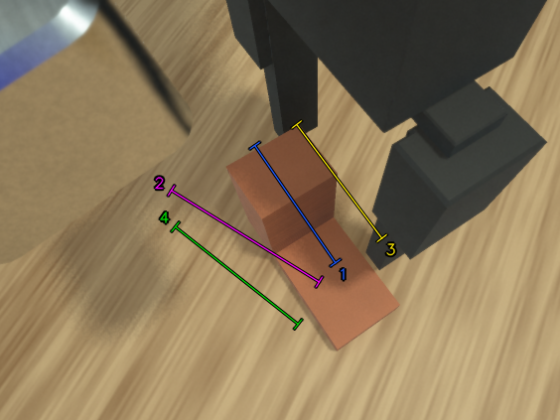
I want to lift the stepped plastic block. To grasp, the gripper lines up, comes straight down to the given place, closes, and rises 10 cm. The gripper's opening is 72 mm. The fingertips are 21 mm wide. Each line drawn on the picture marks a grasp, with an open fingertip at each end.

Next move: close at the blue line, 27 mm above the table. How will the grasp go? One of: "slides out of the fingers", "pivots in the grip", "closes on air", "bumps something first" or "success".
success
